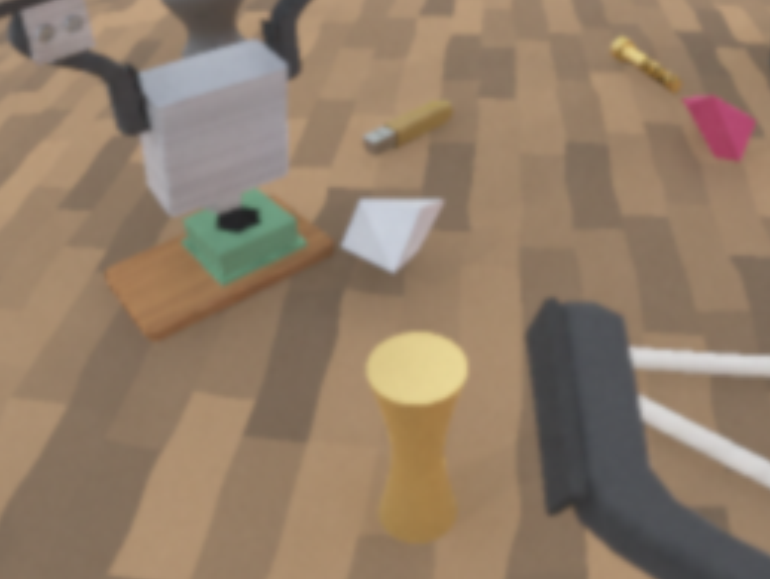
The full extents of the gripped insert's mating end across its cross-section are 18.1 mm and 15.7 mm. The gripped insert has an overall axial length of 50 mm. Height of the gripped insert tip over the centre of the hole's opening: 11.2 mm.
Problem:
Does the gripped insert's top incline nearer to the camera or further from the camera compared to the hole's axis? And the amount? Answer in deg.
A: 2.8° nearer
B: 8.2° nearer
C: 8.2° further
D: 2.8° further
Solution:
B
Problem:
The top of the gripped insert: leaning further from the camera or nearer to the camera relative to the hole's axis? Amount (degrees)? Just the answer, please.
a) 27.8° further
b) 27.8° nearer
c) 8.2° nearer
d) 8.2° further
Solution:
c
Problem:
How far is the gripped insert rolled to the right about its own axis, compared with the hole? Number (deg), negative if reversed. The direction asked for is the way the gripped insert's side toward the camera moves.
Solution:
-2.6
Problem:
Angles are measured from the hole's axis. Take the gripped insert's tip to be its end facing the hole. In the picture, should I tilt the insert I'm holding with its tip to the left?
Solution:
No
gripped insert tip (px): [219, 197]
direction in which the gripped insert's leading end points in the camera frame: [0.00, 0.72, 0.69]
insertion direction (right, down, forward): [0.12, 0.80, 0.60]
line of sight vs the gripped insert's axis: 50.3°
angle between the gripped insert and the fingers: 9.8°
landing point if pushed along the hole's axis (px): [224, 224]
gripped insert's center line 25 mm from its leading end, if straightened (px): [206, 133]
